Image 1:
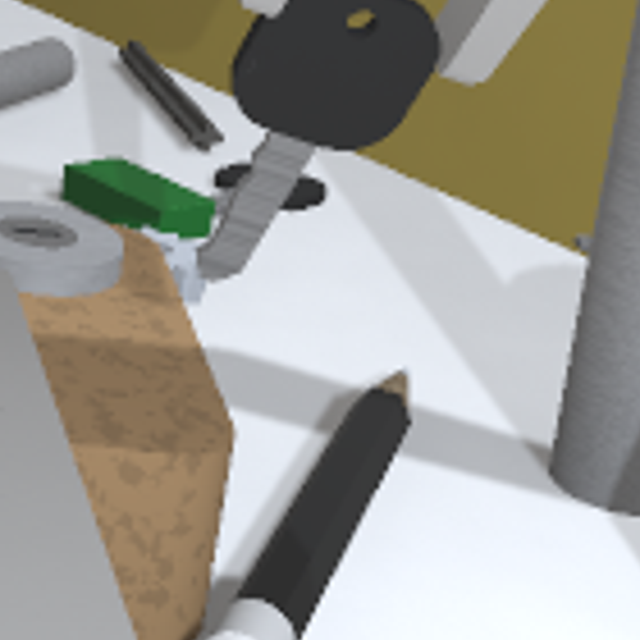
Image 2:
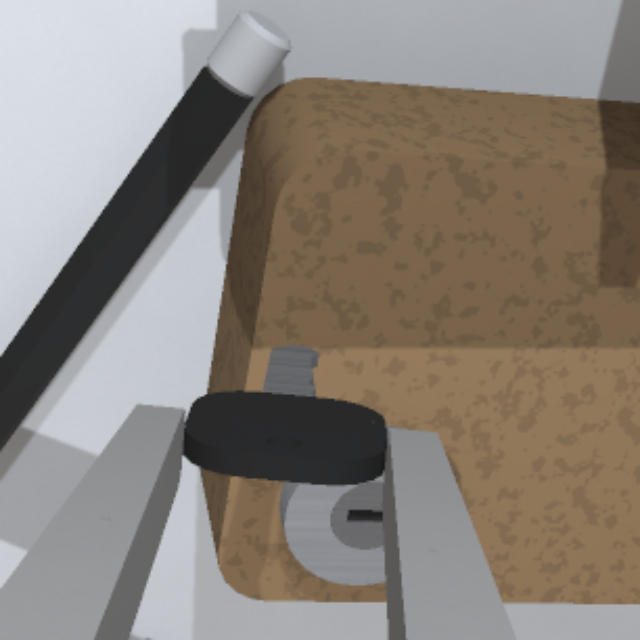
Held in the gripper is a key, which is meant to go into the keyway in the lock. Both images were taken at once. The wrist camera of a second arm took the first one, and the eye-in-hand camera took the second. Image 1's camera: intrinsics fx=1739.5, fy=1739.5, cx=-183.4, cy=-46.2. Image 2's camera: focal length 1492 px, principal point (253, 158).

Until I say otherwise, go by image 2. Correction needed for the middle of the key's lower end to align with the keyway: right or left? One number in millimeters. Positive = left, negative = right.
-2.6
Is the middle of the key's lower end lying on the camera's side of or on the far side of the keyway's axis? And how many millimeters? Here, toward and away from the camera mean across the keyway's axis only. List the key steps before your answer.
Image 2: tip at (298, 351), keyway at (371, 515)
Image 1: tip at (206, 276), keyway at (36, 232)
Let g be the gap along the axis, d the offset away from image 2's camera, and s the offset to the right in image 2
s ≈ -2.6 mm
In image 2 it looks -24.8 mm out along the axis: 0.65 g + 0.76 d + 0.01 s = -24.8
In image 1 it looks -2.3 mm out along the axis: 0.94 g + 0.29 d - 0.18 s = -2.3
Solving: g = 9.7 mm, d = -40.9 mm
Answer: camera's side, 40.9 mm
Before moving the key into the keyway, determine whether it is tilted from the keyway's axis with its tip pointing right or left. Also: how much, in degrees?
right, 6 degrees
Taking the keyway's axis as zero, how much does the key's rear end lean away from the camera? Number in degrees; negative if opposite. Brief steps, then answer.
Tip at (298, 351)
30 mm back along its center line: (289, 414)
If it were straight, that would be at (340, 481)
The difference has a component of 68.7 px towards the camera
At about 6.5 px/mm, that's 68.7 / 6.5 = 10.6 mm
Its rear end leans asin(10.6 / 30) = 21° that way, so its tip points away from the camera
Answer: -21
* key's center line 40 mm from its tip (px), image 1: (341, 50)
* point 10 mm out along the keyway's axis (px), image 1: (44, 173)
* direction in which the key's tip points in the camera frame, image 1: [-0.33, 0.82, 0.47]
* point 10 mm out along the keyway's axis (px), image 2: (385, 557)
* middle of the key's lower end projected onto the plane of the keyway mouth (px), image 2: (286, 316)
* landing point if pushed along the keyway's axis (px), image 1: (195, 341)
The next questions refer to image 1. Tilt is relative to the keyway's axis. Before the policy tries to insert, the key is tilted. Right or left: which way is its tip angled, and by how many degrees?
Left, 17 degrees
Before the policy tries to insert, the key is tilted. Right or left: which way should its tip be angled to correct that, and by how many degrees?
Right, 17 degrees
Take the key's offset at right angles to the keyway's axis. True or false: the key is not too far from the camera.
True
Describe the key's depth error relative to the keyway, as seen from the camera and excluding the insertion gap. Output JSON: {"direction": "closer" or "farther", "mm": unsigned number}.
{"direction": "closer", "mm": 32.3}
